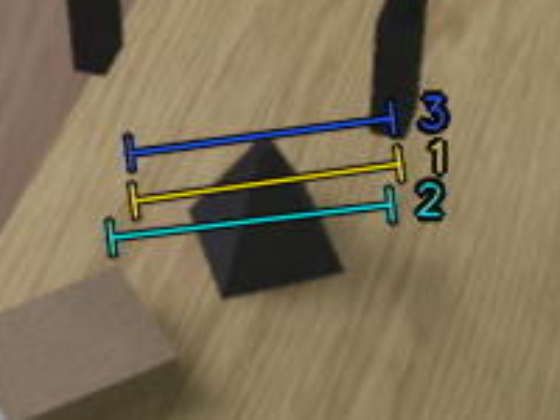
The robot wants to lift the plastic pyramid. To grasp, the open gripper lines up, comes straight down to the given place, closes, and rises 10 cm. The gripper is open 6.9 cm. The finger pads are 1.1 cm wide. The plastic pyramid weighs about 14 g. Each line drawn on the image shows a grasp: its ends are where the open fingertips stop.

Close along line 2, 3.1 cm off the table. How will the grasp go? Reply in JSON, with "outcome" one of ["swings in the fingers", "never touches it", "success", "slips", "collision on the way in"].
{"outcome": "never touches it"}
